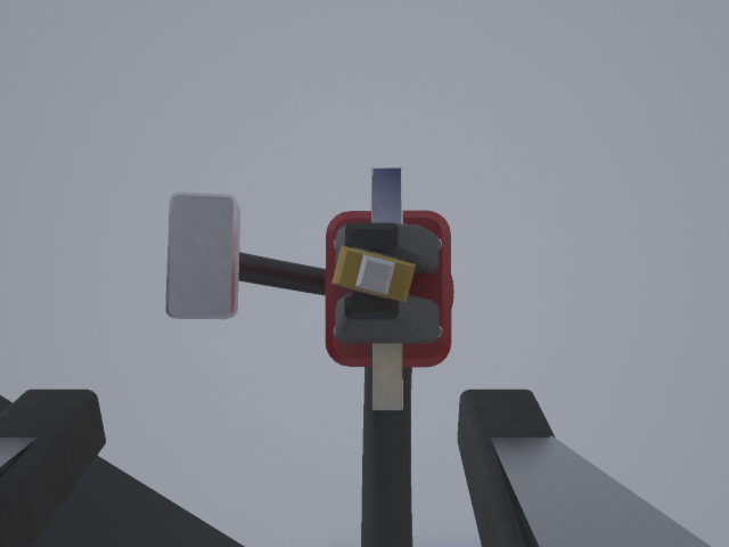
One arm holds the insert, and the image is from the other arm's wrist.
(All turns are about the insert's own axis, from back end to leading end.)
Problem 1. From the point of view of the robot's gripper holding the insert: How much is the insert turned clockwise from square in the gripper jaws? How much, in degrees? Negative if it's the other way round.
-14.1
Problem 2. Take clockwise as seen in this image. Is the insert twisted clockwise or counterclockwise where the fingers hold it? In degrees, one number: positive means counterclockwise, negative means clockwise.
-14.1
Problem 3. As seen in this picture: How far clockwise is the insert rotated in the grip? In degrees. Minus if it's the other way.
14.1
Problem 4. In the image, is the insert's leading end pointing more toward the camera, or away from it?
toward
